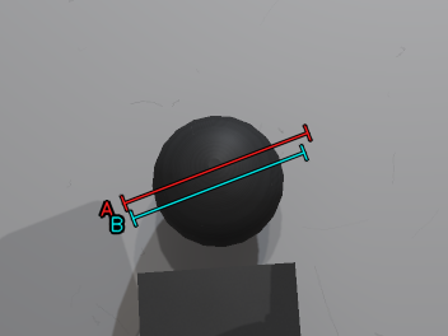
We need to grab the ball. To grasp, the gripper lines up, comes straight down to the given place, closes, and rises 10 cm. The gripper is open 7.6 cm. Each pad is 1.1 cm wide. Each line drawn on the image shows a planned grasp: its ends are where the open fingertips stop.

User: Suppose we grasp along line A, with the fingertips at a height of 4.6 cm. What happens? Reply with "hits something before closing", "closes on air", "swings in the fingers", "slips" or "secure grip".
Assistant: slips
